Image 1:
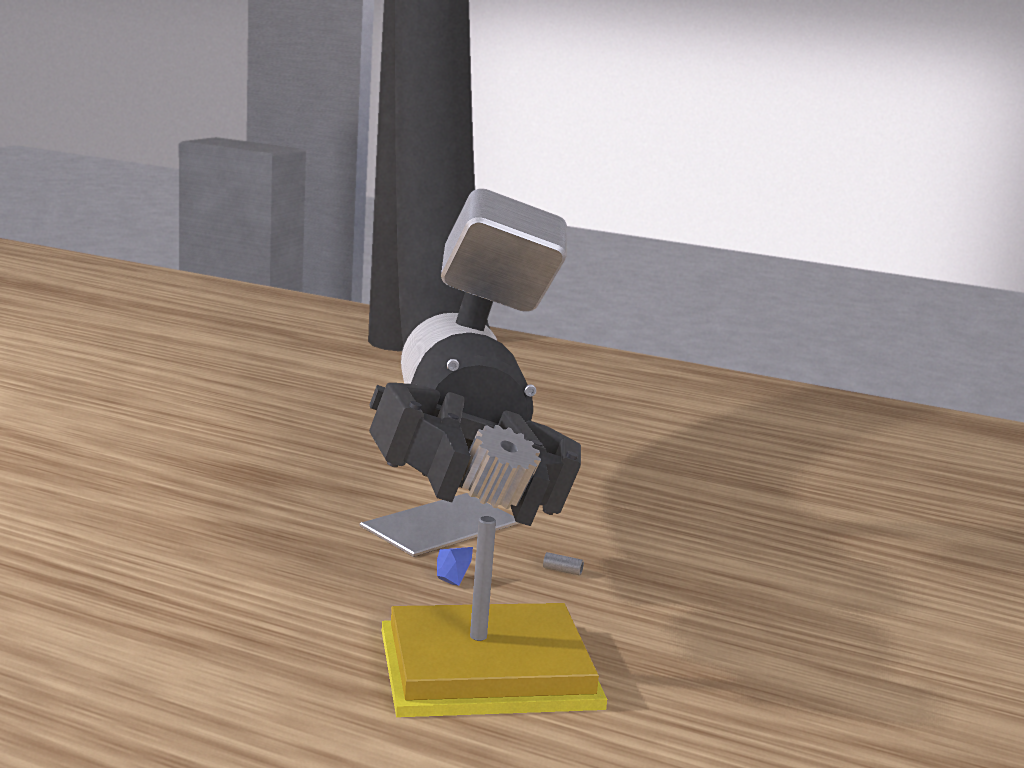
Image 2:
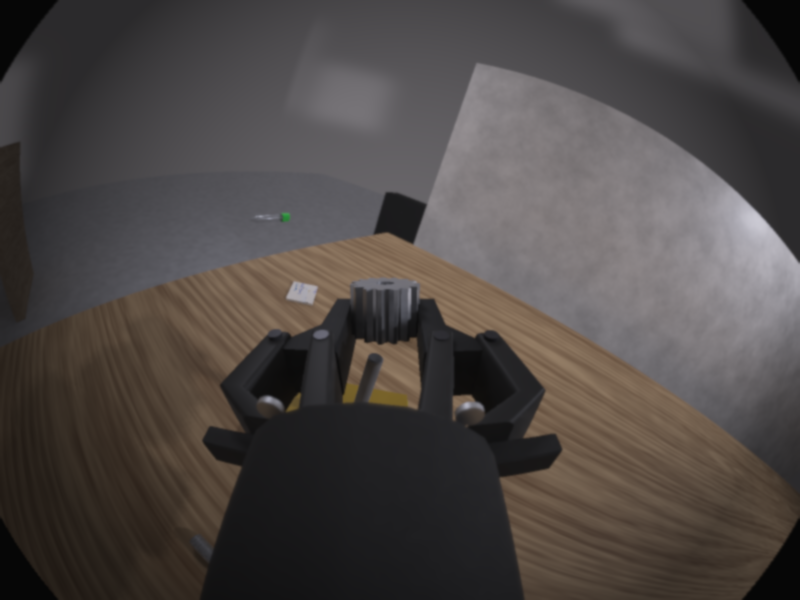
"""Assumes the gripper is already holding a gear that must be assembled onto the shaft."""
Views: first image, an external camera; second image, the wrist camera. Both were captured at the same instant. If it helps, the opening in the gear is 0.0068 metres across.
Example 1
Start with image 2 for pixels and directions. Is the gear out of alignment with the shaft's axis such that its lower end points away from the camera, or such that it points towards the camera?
Towards

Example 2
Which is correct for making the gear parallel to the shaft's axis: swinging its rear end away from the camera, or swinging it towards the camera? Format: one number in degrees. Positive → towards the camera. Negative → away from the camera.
13

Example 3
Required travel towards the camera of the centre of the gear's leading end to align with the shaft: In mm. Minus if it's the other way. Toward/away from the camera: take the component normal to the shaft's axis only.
0.0

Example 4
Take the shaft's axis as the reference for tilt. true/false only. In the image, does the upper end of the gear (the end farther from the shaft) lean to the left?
true
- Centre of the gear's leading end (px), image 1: (489, 486)
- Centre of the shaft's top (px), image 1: (487, 519)
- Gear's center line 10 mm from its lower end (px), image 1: (499, 465)
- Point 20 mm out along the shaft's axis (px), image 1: (491, 468)
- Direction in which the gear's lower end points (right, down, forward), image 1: [-0.37, 0.80, 0.48]
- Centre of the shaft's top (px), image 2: (376, 357)
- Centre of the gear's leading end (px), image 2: (384, 332)
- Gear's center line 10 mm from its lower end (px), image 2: (384, 306)
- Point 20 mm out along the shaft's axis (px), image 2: (389, 317)
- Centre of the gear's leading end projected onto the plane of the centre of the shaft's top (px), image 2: (376, 357)
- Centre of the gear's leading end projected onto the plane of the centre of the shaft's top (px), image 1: (487, 519)

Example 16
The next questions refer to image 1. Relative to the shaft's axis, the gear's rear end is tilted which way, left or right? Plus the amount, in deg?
18° right
